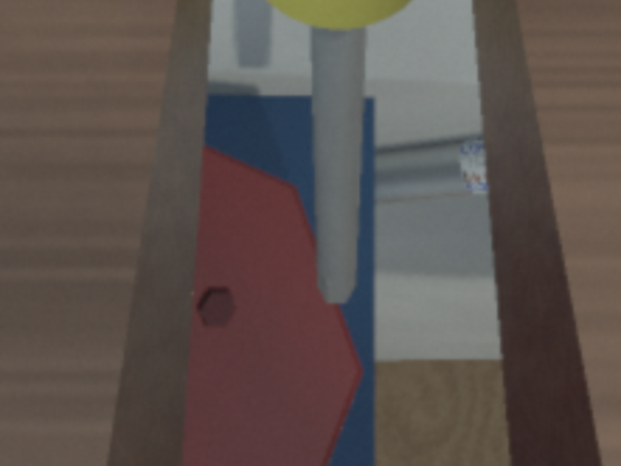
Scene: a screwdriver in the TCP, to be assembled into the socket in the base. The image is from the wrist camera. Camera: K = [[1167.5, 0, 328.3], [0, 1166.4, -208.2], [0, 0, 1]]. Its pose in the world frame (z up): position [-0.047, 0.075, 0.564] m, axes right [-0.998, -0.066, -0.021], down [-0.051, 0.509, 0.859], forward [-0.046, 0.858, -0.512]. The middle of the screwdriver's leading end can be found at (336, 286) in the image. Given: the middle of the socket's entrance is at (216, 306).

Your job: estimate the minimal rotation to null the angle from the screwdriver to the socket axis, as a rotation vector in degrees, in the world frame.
[-10, -1, 0]
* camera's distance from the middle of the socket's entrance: 19.6 cm
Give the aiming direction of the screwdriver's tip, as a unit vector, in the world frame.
[-0.07, 0.98, 0.18]
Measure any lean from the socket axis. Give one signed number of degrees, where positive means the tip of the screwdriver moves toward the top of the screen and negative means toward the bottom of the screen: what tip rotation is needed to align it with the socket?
10
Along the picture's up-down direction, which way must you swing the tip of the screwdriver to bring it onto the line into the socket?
Upward
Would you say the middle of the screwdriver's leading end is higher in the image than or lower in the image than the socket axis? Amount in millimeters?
0 mm
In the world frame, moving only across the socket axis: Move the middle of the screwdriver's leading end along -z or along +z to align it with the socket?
+z
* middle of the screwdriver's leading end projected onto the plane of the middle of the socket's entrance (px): (335, 303)
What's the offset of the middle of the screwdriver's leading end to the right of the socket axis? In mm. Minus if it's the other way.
18
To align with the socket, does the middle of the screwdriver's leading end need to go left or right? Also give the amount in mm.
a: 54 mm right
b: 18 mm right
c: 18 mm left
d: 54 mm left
c
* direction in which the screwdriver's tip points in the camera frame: [0.00, 0.66, 0.75]
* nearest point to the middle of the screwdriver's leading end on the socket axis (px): (205, 289)
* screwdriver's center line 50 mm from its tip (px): (337, 128)
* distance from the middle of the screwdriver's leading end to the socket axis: 18 mm
